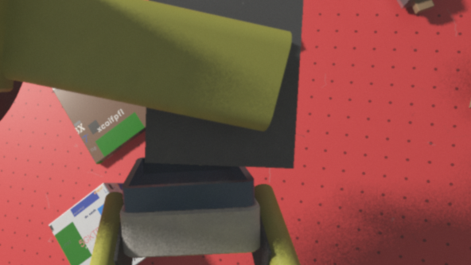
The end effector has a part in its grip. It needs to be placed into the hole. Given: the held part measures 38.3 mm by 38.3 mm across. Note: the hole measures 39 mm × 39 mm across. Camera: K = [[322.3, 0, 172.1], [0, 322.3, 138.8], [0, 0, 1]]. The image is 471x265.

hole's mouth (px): [186, 167]
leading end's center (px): [214, 156]
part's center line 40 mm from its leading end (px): [219, 27]
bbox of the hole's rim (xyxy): [128, 153, 247, 186]
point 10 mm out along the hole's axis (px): [185, 141]
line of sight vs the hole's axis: 75°
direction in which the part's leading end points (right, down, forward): [-0.03, 1.00, 0.08]
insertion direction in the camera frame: [0.07, 0.98, 0.17]
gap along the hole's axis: 8.5 mm
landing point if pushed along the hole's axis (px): [215, 182]
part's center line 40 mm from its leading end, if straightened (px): [208, 24]
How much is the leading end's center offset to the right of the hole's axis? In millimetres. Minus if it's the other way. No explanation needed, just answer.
9.8
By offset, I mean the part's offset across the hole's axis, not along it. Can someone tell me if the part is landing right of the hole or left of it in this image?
It's landing right of it.
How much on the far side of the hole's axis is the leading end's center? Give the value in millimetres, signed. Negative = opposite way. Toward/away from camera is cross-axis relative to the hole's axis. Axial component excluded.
-19.9
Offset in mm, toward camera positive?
19.9 mm
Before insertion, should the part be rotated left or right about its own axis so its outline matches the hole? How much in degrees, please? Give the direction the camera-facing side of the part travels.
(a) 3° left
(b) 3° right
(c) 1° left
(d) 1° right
b
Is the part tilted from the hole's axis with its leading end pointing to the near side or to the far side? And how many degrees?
near side, 6°
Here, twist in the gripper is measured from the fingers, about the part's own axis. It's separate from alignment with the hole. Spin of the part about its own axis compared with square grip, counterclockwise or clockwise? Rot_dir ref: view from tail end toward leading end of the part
clockwise
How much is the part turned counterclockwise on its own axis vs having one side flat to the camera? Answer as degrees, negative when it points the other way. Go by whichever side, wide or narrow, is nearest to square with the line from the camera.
3
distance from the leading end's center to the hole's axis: 22.2 mm
